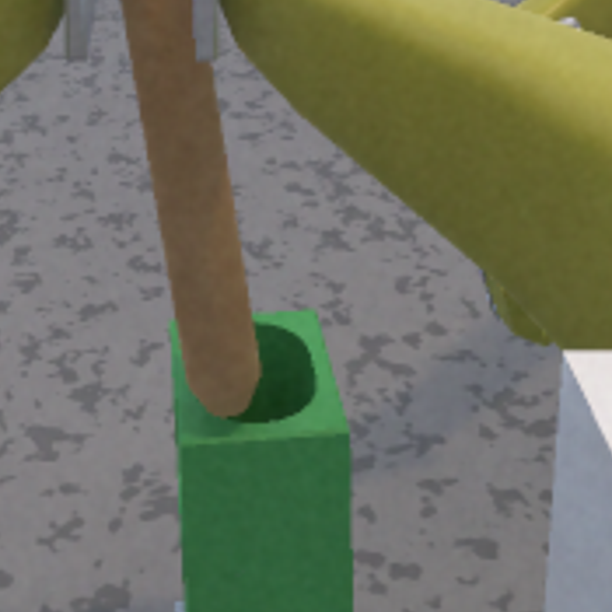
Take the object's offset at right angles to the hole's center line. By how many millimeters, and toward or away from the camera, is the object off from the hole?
6 mm toward the camera.
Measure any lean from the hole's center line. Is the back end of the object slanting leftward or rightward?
It slants leftward.
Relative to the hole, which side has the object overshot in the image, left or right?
Left
